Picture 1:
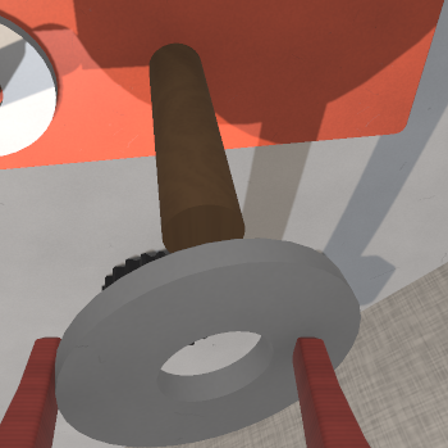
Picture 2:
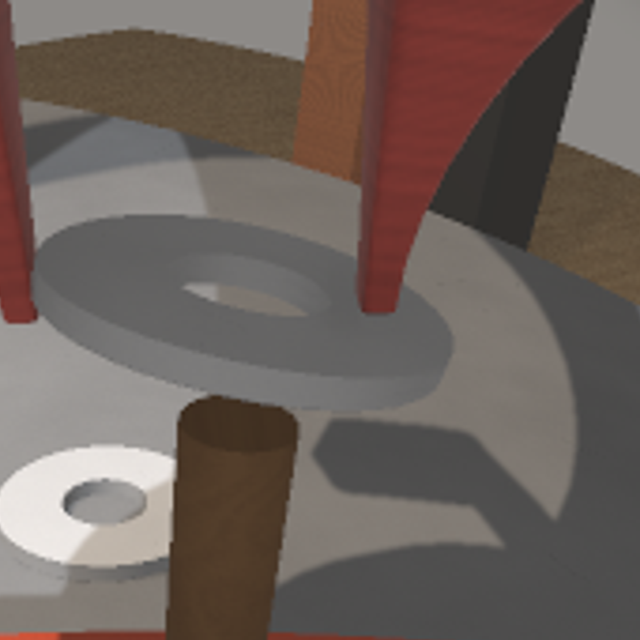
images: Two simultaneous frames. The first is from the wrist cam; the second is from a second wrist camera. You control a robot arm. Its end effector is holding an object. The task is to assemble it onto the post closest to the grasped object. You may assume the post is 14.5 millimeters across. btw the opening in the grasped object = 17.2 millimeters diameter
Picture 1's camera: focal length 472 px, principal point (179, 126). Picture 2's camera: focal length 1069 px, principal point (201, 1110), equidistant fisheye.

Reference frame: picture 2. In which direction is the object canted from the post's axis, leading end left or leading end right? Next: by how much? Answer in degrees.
left, 7.5°

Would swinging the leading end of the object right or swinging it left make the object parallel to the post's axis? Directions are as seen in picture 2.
right

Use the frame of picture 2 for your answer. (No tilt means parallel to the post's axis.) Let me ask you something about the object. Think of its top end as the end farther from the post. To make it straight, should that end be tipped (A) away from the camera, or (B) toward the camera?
B

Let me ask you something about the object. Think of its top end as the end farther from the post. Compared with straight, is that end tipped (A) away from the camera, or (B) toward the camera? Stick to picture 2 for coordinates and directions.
A

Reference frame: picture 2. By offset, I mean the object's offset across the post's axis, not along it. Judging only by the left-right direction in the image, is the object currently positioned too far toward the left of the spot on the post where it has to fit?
Yes

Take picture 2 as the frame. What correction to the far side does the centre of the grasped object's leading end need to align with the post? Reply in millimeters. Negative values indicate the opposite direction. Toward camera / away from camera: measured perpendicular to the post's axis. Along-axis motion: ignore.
4.4

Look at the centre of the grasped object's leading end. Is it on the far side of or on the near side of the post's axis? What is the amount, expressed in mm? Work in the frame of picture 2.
near side, 4.4 mm
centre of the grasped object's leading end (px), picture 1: (208, 342)
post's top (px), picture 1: (203, 234)
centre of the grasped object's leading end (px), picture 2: (241, 314)
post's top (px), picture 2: (239, 422)
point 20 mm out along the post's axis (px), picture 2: (255, 276)
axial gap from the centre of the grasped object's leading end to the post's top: 16.9 mm
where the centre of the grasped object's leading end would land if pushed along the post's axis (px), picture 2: (228, 439)
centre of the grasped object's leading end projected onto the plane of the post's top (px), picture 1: (195, 251)

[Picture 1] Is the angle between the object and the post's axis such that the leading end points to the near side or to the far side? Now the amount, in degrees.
far side, 0.7°
